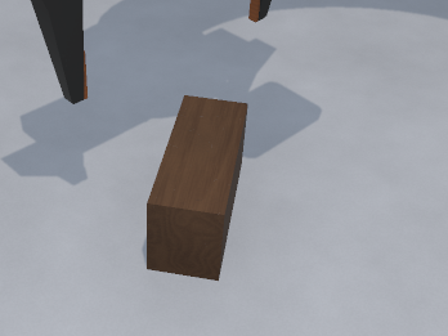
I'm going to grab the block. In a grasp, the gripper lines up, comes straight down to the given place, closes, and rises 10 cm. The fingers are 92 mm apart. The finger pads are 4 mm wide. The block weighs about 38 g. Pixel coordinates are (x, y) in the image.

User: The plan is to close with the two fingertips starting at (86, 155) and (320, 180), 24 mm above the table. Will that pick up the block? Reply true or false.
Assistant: true
